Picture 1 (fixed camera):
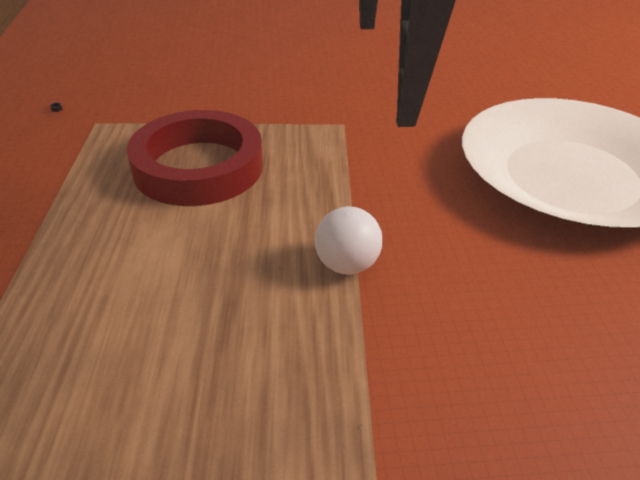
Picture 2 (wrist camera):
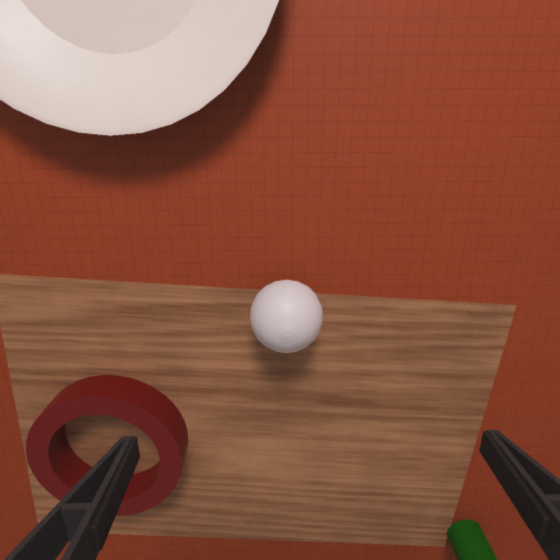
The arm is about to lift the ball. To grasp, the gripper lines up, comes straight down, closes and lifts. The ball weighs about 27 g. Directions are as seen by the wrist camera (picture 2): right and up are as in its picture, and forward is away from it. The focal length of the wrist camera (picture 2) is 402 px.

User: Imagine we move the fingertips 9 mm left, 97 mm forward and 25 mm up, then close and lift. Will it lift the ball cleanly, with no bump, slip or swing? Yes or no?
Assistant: No
